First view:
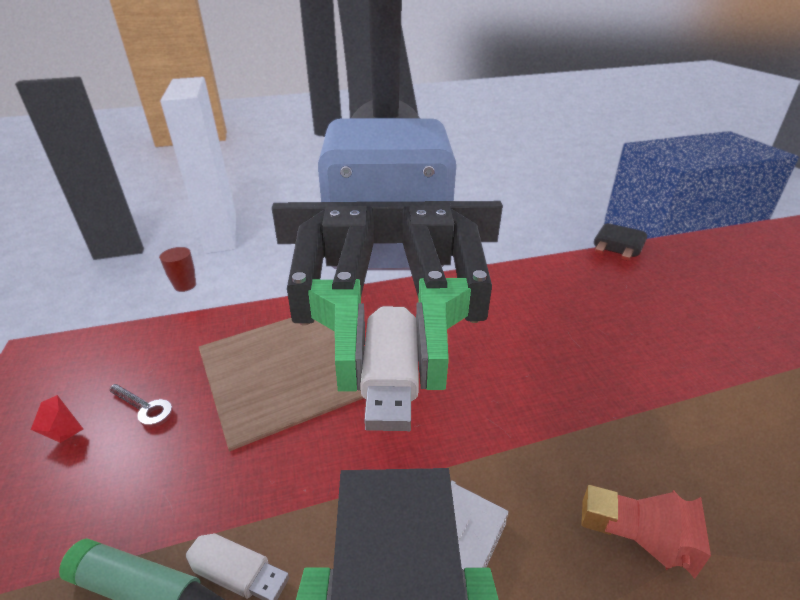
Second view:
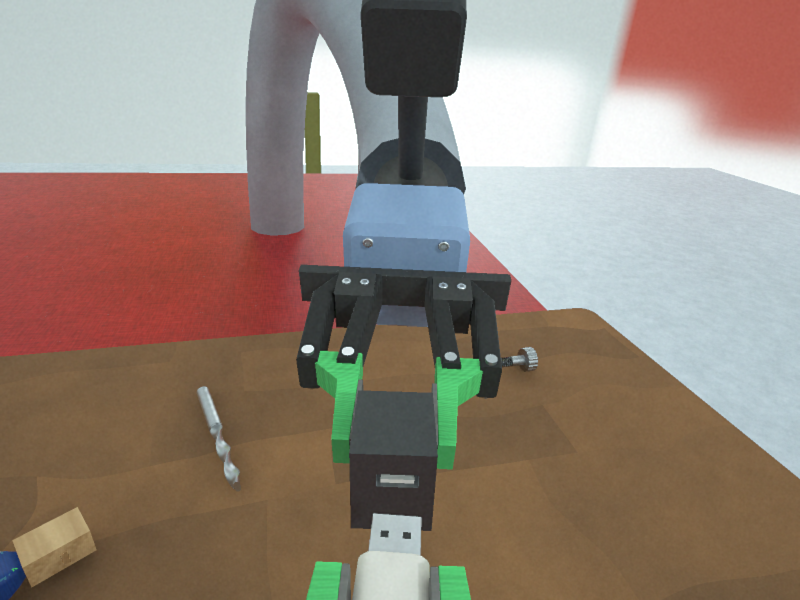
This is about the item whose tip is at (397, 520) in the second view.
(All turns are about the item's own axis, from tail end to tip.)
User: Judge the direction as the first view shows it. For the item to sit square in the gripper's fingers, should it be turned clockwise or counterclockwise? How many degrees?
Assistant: 0°
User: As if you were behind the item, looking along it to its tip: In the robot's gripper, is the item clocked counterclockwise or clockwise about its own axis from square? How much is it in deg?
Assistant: 0°
